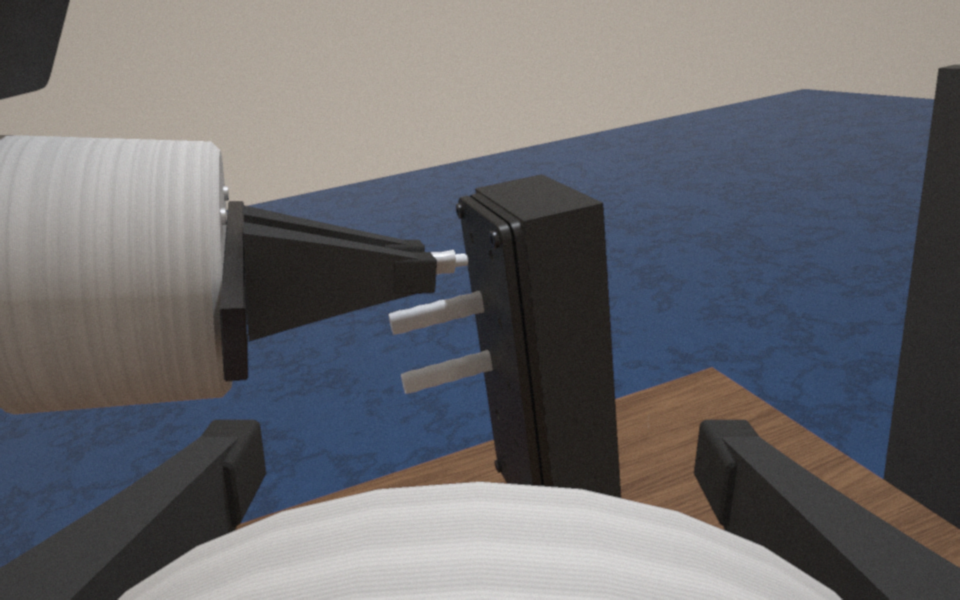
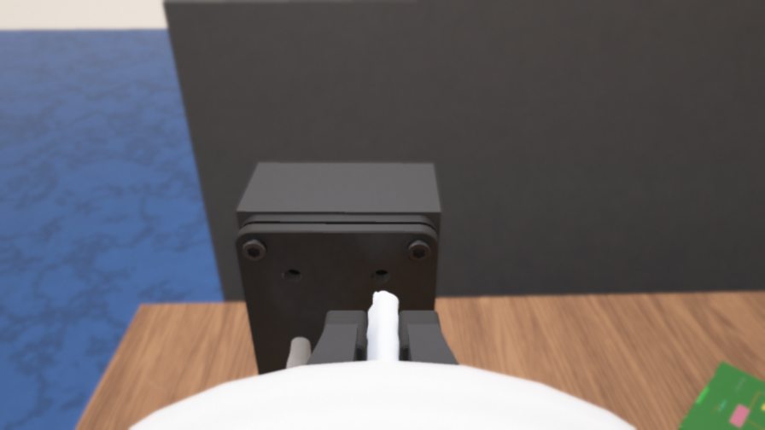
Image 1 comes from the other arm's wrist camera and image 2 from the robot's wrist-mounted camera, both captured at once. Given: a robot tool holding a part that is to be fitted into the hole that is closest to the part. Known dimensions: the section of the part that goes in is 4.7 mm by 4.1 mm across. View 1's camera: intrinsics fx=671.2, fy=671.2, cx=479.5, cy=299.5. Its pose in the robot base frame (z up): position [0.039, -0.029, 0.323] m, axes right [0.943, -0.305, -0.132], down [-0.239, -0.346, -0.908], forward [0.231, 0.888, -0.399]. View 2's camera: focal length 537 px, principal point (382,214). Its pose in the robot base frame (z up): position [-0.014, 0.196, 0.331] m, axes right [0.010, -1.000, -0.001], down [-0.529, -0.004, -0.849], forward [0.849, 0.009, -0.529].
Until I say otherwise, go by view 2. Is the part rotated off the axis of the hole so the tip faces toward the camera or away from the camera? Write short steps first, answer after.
If it were straight, the part would be seen about 41° from end-on
It's seen about 34° from end-on
Its back end leans 41 - 34 = 7° toward the camera, so its tip points away from the camera
Answer: Away
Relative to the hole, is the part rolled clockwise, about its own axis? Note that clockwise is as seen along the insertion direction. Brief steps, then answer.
Across its tip, its midline runs from (375,293) to (391,301)
Matched to the hole, that would run from (374,297) to (392,297)
So it's rolled about 31° clockwise
Answer: Yes
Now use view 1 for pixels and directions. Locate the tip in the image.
(466,260)
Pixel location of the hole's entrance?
(491,255)
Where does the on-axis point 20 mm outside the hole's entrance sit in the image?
(440,268)
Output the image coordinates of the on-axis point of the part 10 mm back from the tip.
(440,263)
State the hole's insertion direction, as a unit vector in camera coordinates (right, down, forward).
[0.94, -0.24, 0.23]
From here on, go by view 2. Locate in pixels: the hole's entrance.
(381,276)
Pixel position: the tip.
(383,297)
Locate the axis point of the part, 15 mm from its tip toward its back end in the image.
(382,332)
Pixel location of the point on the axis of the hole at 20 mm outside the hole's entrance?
(380,326)
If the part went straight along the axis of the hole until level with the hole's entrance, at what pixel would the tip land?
(383,274)
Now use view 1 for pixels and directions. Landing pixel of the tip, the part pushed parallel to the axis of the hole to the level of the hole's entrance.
(491,254)
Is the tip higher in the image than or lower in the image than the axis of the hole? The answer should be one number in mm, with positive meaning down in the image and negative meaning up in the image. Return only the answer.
-0.6
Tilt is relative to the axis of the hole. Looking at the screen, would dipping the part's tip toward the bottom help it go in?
No
